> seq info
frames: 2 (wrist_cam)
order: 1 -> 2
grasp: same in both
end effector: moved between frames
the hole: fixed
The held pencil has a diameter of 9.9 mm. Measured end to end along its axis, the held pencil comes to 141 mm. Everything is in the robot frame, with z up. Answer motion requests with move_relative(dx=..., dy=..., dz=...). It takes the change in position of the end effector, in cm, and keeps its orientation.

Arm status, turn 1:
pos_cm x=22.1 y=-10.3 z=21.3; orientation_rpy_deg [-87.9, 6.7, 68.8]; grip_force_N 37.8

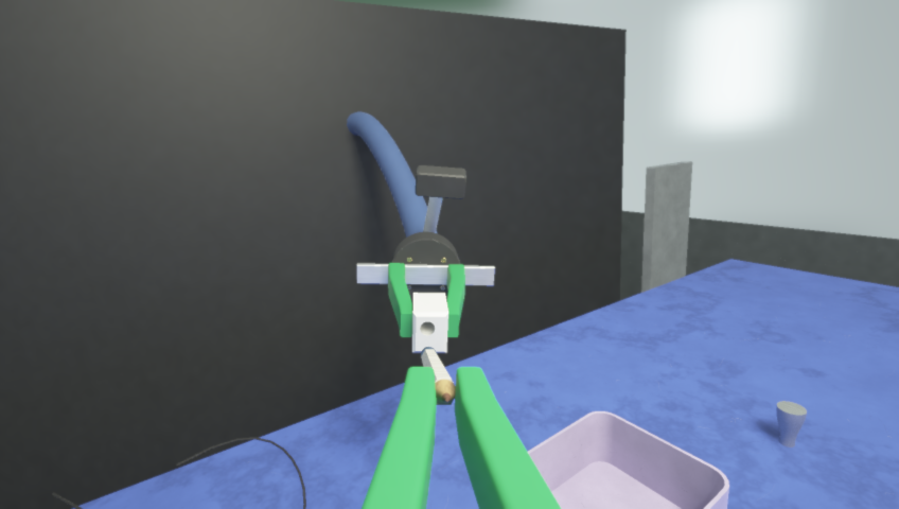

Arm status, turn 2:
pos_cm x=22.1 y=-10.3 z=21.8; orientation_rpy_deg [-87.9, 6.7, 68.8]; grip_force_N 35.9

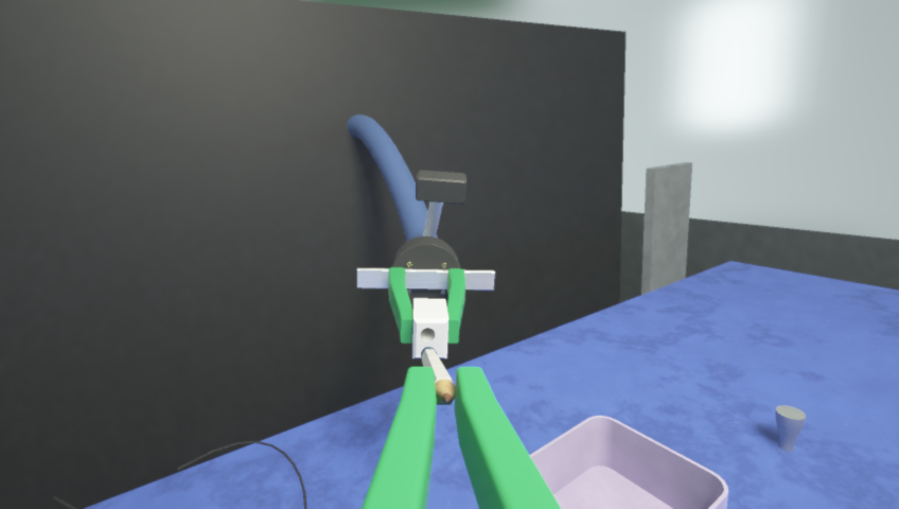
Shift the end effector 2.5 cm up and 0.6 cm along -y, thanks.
move_relative(dx=0.0, dy=-0.6, dz=2.5)

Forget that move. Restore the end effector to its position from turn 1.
move_relative(dx=0.0, dy=0.0, dz=-0.5)
